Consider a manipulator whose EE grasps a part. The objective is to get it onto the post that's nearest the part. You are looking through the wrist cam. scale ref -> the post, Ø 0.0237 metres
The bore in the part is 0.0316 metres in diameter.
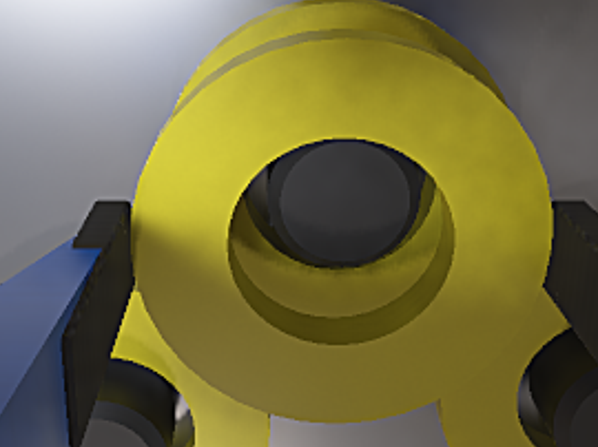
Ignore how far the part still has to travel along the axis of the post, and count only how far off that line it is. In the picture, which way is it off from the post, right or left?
left
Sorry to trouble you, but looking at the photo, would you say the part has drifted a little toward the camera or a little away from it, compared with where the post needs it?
away
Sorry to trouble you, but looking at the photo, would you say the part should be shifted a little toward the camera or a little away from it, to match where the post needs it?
toward
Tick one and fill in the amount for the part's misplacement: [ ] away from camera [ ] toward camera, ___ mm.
Away from camera, 2 mm
